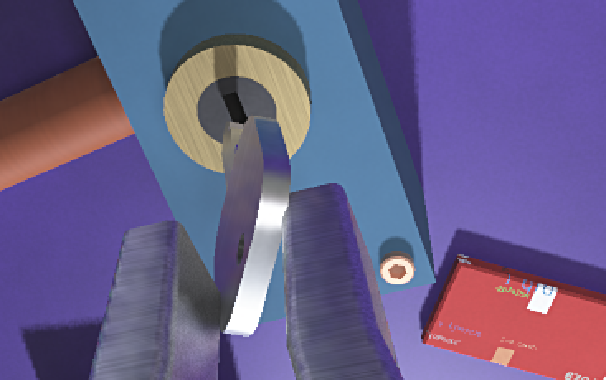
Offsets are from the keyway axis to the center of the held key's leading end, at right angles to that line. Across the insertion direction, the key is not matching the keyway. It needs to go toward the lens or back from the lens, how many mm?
Toward the lens, 2 mm.

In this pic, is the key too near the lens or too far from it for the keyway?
Too far

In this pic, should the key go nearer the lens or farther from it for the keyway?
Nearer

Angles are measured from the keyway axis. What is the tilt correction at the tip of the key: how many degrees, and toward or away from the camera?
8° toward the camera

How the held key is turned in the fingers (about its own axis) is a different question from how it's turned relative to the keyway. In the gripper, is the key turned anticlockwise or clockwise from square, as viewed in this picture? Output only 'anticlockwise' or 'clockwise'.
clockwise

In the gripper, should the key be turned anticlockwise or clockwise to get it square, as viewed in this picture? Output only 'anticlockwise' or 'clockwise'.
anticlockwise

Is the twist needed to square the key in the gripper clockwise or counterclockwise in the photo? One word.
counterclockwise

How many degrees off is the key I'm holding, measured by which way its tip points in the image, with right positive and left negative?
-9°

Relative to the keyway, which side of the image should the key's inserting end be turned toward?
Right

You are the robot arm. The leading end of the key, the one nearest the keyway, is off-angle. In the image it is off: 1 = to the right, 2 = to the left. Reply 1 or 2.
2

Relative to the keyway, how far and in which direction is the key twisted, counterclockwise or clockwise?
It's twisted 34° clockwise.
